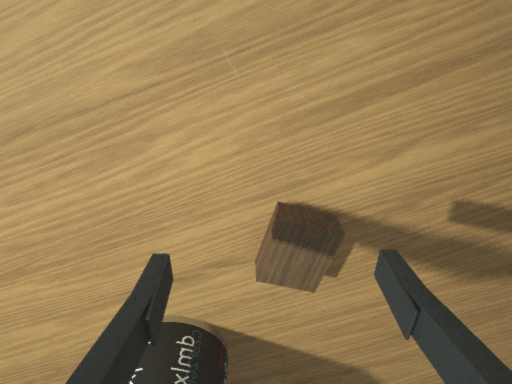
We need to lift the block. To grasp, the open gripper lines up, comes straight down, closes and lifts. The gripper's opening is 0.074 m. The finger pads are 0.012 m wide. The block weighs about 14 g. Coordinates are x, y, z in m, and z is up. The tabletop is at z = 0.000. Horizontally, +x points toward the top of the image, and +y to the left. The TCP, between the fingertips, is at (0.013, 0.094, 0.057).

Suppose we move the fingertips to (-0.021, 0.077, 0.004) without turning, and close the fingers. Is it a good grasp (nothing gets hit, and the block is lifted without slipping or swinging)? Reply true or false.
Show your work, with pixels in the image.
Open fingertips: (228, 246) and (361, 244)
Their height above the table: 0.004 m
Way in: clear.
The fingers overlap it by 0.013 m from their tips.
Width at the pads: 0.038 m
Once gripped, the pads press on it about 15° from head-on.
Weight: about 14 g
Center of mass: (296, 248), 0.002 m horizontally from the middle of where it's gripped
The pads can hold that.
Answer: true

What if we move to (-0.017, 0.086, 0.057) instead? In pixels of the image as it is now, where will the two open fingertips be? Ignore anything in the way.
(200, 322) and (381, 318)

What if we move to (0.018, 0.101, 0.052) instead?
(151, 248) and (353, 244)

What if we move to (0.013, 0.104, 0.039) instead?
(154, 236) and (336, 233)

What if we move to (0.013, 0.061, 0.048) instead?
(260, 249) and (450, 246)

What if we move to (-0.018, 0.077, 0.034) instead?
(225, 281) and (382, 278)

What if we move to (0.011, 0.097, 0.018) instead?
(181, 212) and (339, 210)

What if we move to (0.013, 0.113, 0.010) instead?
(149, 201) and (302, 199)

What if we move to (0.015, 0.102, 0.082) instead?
(123, 324) and (379, 317)
